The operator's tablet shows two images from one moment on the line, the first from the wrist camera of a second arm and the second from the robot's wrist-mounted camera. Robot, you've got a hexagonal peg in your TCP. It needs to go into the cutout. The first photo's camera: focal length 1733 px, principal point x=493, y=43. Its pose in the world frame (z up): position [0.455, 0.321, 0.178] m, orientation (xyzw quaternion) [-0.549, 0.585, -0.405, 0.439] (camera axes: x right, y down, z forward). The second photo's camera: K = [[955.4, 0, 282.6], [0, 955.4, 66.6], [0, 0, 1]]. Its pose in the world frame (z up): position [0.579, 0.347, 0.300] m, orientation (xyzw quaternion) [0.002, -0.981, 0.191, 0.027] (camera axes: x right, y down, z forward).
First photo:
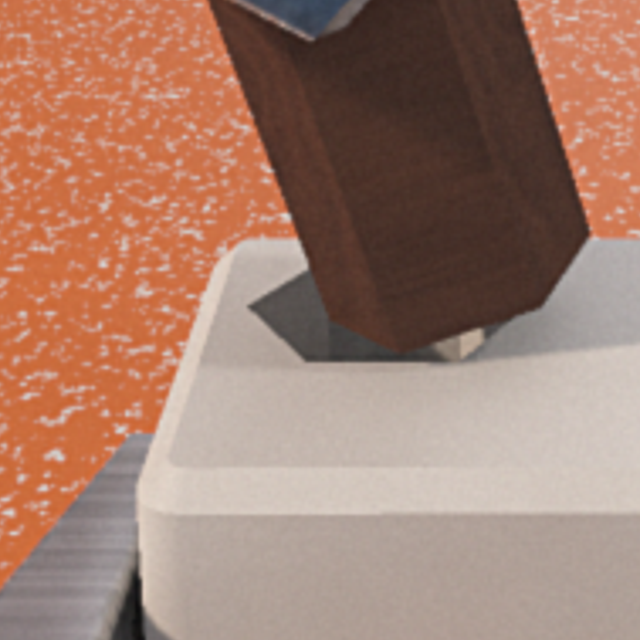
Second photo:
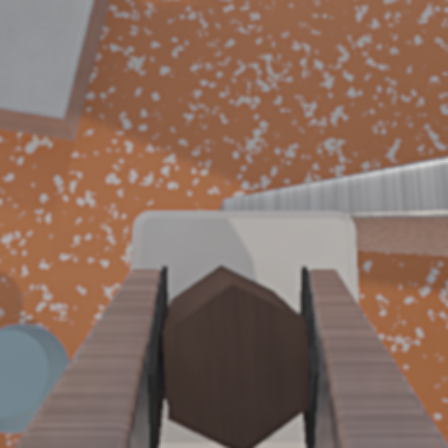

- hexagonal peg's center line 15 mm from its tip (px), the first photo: x=401, y=106
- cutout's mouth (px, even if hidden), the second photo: x=213, y=362
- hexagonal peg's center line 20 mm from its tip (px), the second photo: x=229, y=339

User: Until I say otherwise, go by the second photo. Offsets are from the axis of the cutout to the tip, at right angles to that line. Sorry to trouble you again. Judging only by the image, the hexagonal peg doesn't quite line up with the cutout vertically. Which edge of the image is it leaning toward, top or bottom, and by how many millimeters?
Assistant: Top, 5.8 mm

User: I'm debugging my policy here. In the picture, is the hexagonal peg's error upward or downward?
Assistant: Upward

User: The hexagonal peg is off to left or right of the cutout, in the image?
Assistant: Right

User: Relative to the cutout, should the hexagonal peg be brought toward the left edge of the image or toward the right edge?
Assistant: It should be brought toward the left edge.
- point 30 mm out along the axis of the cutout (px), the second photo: x=209, y=329
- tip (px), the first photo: x=460, y=277
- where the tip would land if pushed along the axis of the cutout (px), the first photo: x=460, y=317

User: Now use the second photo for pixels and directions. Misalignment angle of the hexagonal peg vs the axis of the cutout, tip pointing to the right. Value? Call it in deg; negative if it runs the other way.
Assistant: -3

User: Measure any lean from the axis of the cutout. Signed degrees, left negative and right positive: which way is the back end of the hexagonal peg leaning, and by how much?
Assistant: +3°
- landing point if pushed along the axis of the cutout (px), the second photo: x=224, y=329

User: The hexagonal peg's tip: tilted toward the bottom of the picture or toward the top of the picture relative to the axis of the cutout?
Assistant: up

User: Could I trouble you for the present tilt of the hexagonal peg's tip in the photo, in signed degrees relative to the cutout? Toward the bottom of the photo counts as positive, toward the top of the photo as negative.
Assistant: -17°
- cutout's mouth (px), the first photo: x=388, y=306

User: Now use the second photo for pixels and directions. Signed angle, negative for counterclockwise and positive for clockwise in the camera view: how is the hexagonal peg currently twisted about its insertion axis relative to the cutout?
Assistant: -5°

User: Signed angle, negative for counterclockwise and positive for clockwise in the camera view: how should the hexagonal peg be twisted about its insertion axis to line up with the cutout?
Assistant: 5°
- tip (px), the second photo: x=224, y=325
